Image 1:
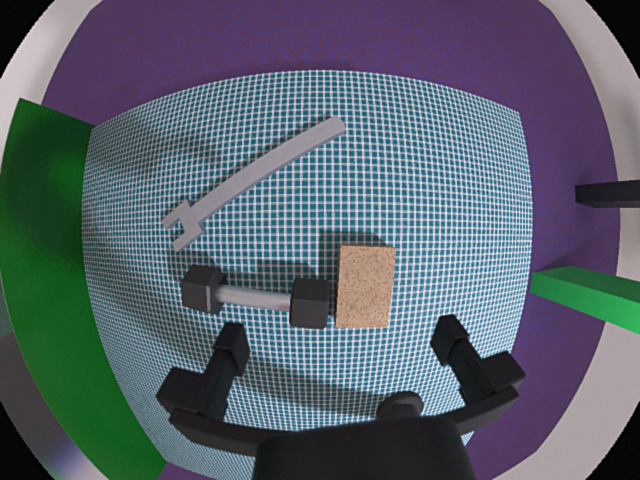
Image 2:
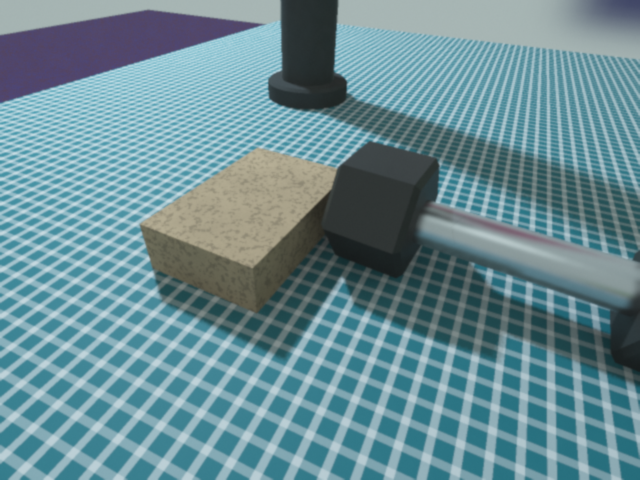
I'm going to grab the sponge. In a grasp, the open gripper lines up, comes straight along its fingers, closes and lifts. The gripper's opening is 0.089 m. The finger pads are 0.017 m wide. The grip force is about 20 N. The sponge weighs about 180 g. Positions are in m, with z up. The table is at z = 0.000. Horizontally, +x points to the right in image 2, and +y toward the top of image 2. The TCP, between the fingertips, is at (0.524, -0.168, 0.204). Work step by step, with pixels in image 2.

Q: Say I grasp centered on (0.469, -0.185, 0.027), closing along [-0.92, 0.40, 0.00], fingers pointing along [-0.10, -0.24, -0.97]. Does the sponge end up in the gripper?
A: Open fingertips: (105, 245) and (266, 303)
Their height above the table: 0.027 m
Way in: clear.
Between the pads: nothing. They close 0.004 m to the side of it.
Answer: No.
